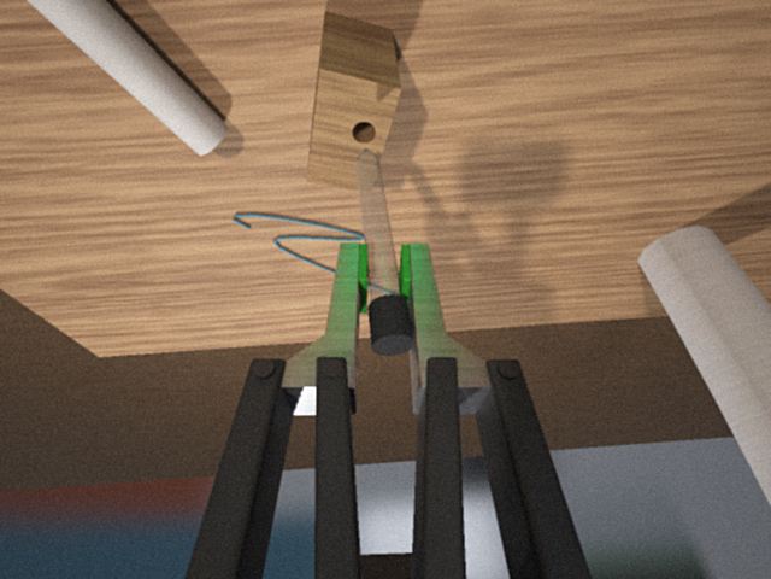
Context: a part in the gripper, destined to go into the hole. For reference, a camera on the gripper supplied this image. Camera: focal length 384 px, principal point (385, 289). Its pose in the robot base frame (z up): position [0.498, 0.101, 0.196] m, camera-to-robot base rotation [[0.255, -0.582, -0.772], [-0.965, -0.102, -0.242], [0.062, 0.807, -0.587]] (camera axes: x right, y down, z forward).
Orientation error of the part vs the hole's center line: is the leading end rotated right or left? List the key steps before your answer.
Leading end at (366, 150)
50 mm back along its center line: (378, 237)
If it were straight, that would be at (370, 239)
The difference has a component of 7.3 px right
At about 2.99 px/mm, that's 7.3 / 2.99 = 2.4 mm
Its rear end leans asin(2.4 / 50) = 3° that way, so its leading end points left
So: left
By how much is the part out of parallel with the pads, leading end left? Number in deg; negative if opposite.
6
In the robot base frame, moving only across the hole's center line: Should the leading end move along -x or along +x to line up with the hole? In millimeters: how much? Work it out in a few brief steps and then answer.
Move right ≈ -0.5 mm, along [0.26, -0.97, 0.00]
Move to the far side ≈ 0.7 mm, along [-0.97, -0.26, 0.00]
x: -0.5 × 0.26 + 0.7 × -0.97 = -0.8 mm
So: 0.8 mm -x
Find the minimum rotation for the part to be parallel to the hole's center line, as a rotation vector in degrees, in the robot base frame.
[-2, -2, 0]
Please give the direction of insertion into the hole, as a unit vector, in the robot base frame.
[0.00, 0.00, -1.00]
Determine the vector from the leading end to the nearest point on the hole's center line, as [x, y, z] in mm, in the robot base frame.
[-0.8, 0.3, 0.0]
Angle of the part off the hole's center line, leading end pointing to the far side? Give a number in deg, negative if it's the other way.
1
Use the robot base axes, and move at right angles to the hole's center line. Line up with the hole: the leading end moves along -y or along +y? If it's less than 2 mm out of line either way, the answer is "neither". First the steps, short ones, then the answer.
Move right ≈ -0.5 mm, along [0.26, -0.97, 0.00]
Move to the far side ≈ 0.7 mm, along [-0.97, -0.26, 0.00]
y: -0.5 × -0.97 + 0.7 × -0.26 = 0.3 mm
So: neither
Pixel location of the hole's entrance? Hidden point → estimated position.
(363, 132)
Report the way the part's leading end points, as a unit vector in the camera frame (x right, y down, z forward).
[-0.11, -0.79, 0.60]
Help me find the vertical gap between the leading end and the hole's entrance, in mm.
14.4
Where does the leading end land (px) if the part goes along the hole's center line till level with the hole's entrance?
(365, 131)
